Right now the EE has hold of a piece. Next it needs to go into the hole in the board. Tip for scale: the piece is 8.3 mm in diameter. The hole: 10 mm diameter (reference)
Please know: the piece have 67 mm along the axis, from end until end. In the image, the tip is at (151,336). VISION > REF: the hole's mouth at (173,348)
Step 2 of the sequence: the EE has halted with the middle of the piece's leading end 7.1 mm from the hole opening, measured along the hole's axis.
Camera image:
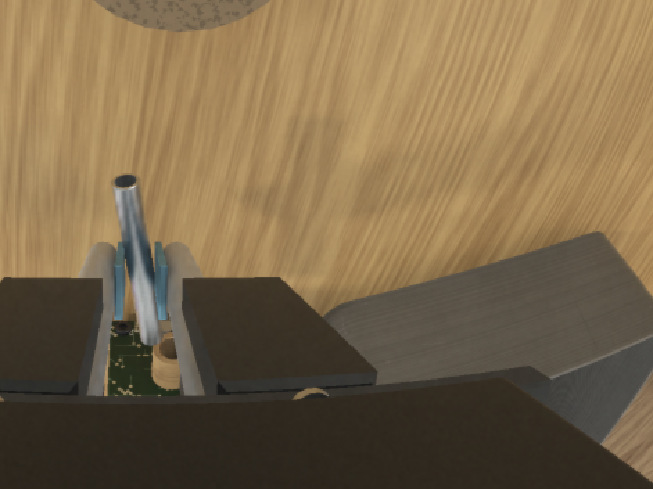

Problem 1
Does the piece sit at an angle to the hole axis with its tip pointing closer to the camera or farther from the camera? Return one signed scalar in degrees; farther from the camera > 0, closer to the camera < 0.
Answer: +1
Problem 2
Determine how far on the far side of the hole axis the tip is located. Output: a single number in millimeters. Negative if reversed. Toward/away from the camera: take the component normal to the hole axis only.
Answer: -0.9
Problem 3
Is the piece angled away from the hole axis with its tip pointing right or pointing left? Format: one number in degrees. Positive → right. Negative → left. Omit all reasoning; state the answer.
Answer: +7
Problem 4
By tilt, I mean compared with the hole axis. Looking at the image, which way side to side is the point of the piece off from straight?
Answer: Right
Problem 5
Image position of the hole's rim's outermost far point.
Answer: (173,337)
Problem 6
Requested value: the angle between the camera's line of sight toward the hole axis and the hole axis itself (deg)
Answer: 39°
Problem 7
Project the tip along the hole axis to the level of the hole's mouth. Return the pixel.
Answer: (151,348)
